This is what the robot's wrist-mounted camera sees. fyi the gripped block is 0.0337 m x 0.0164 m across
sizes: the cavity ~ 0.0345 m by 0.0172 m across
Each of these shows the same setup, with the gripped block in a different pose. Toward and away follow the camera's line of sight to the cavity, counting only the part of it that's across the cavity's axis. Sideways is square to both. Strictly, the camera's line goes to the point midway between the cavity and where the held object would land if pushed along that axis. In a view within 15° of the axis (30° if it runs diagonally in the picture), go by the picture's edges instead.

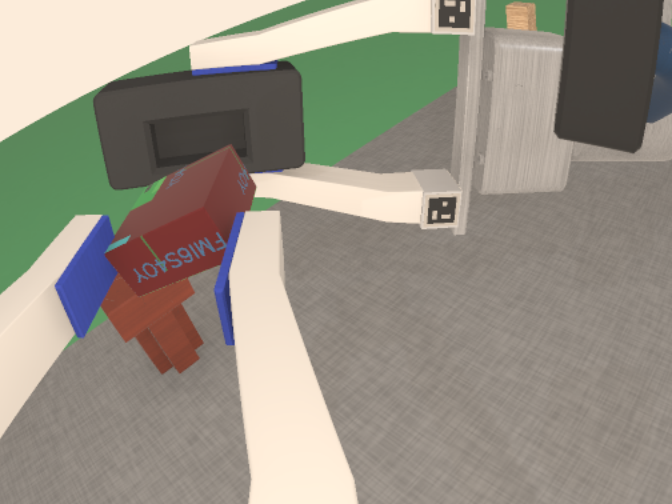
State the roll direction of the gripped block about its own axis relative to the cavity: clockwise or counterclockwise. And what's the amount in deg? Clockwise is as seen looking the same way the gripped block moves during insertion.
Counterclockwise, 24.0°

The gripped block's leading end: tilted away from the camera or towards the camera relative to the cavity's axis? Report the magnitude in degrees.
Towards, 5.8°

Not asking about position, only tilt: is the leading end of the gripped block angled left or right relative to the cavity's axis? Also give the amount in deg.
Right, 11.1°

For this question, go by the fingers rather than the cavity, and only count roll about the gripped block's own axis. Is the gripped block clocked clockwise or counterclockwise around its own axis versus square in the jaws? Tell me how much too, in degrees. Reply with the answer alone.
Counterclockwise, 24.0°

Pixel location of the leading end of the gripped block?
(200, 186)

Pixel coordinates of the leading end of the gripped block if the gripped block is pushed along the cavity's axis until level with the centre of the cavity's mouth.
(202, 160)

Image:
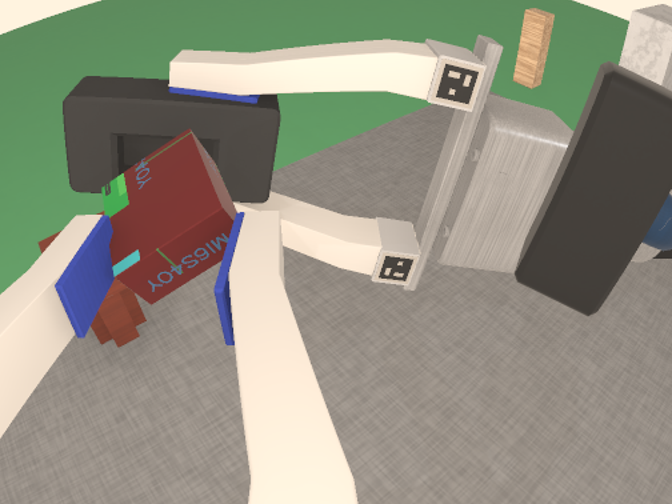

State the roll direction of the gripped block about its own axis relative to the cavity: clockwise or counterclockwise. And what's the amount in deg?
Counterclockwise, 33.7°

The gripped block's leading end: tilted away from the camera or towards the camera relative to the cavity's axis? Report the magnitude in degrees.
Towards, 0.8°

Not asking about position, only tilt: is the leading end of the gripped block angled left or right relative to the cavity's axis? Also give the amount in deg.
Left, 18.1°

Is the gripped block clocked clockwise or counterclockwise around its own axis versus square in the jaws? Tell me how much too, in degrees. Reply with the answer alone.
Counterclockwise, 19.3°

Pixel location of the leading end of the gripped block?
(158, 174)

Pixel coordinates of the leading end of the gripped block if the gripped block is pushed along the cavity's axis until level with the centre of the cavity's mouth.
(165, 150)

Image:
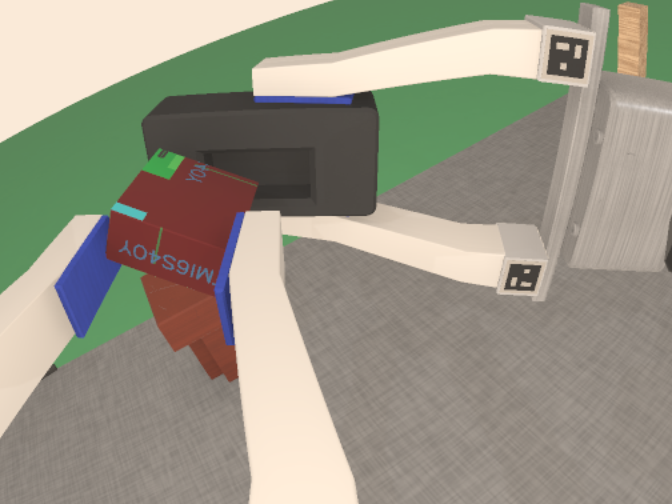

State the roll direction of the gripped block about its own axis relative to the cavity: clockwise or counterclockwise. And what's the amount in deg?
Clockwise, 22.3°

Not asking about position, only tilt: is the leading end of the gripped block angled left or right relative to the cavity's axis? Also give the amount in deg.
Right, 0.8°

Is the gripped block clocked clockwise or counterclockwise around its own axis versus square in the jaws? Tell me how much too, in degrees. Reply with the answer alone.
Clockwise, 22.3°

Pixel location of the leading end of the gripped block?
(202, 186)

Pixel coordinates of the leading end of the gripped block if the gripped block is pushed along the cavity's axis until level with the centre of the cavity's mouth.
(205, 180)

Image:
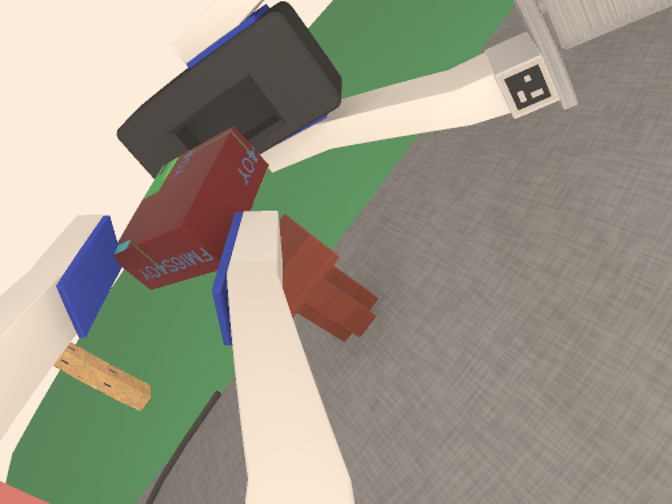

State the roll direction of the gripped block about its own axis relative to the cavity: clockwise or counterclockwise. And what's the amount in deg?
Clockwise, 0.3°

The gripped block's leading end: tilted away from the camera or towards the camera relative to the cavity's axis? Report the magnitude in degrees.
Towards, 15.4°

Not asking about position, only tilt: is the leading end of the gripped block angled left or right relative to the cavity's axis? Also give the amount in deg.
Right, 1.0°

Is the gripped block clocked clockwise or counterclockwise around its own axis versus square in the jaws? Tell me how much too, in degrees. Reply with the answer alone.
Counterclockwise, 33.6°

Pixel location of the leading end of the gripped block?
(213, 164)

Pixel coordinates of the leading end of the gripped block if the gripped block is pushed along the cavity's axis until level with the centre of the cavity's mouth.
(227, 137)

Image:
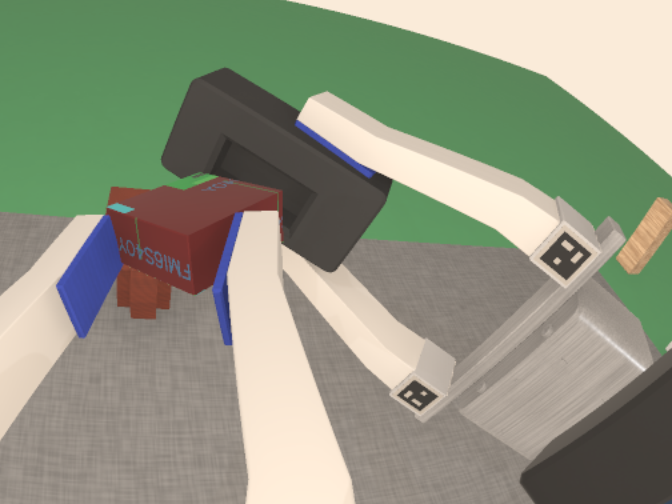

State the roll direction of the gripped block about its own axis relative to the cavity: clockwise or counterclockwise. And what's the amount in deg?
Counterclockwise, 30.2°

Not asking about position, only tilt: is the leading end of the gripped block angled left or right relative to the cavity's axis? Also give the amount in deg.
Right, 15.3°

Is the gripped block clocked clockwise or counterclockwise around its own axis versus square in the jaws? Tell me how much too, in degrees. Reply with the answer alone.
Clockwise, 2.9°

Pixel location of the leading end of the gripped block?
(239, 205)

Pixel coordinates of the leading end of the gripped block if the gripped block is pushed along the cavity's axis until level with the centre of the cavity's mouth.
(256, 187)

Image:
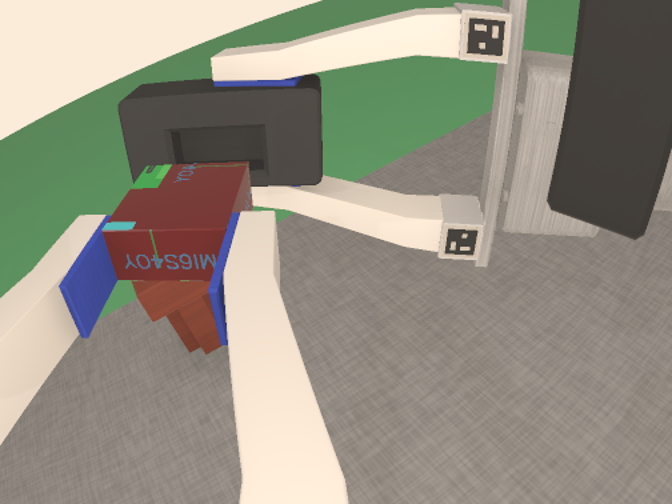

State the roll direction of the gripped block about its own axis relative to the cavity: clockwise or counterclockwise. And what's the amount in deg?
0.0°

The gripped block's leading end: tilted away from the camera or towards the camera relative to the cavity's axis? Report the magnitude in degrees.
0.0°

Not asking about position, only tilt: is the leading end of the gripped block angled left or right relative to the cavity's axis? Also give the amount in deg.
0.0°

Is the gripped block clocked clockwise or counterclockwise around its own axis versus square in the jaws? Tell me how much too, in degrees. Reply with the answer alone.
0.0°

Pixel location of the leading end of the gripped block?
(200, 186)

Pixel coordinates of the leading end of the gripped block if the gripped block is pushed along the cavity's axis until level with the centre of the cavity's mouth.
(216, 153)

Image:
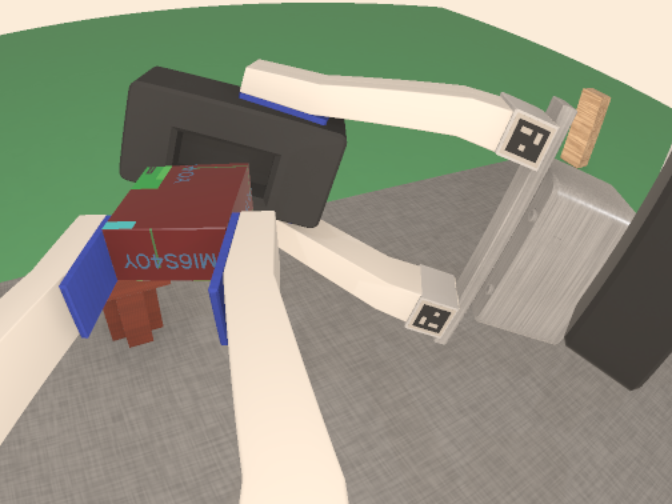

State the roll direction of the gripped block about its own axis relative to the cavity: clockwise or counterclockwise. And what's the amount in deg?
Counterclockwise, 18.3°

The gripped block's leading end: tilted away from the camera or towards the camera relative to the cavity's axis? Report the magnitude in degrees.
Away, 0.5°

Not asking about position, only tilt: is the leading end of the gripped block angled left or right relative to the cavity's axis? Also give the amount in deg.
Right, 0.3°

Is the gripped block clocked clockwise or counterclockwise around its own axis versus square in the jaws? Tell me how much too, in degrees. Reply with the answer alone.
0.0°

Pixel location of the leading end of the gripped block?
(200, 187)

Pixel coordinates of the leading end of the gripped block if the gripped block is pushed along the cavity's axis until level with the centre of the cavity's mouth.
(207, 171)

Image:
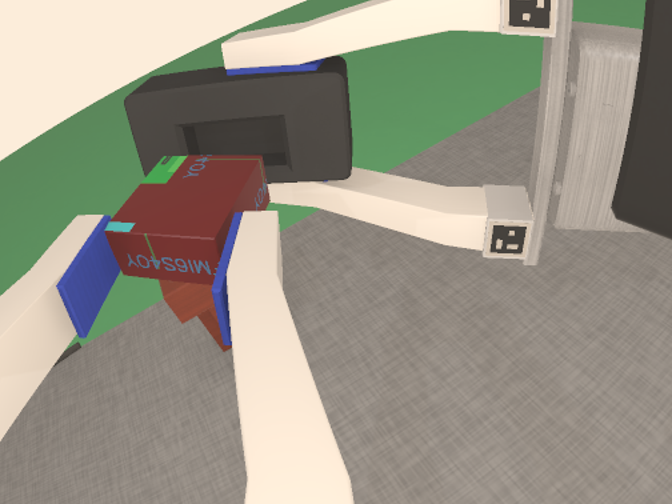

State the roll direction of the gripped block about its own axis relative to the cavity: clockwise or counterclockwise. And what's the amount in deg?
Clockwise, 0.7°

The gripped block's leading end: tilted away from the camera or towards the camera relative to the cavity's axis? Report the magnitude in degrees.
Towards, 7.0°

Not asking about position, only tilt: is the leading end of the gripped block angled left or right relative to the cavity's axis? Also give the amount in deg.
Right, 3.7°

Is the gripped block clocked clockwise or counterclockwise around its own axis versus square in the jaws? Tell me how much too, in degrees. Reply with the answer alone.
Counterclockwise, 4.1°

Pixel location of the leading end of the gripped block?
(216, 177)

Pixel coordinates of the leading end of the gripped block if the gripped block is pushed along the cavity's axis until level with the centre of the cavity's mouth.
(227, 157)
